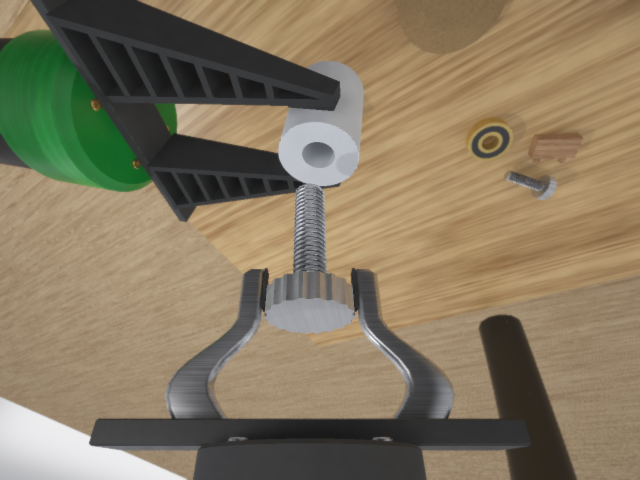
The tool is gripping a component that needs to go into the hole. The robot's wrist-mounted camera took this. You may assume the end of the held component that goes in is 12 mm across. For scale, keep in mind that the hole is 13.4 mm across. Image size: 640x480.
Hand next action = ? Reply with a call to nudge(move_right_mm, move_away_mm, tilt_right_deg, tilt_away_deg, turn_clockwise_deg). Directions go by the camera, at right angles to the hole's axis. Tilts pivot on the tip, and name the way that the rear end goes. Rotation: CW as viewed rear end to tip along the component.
nudge(0.8, -9.1, -7, 1, 0)
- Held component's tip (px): (309, 193)
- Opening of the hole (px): (318, 155)
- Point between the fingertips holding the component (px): (309, 271)
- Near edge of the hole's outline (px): (320, 142)
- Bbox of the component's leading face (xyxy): [295, 183, 324, 202]
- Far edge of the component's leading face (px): (308, 202)
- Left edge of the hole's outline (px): (302, 152)
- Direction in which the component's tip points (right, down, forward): [0.00, -0.82, 0.57]
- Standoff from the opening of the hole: 12.6 mm
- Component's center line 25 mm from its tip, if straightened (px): (300, 243)
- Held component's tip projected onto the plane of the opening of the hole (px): (313, 171)
